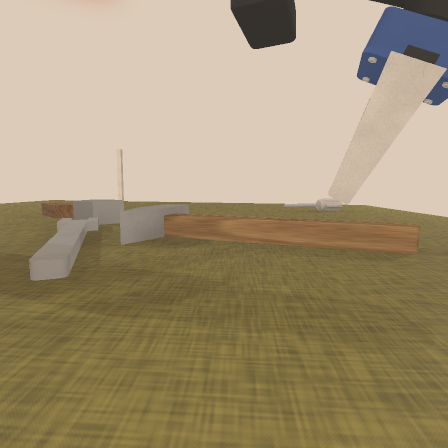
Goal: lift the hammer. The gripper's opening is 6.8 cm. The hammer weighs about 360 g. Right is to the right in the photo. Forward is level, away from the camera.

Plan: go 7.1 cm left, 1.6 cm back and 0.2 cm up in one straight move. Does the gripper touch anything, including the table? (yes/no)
no
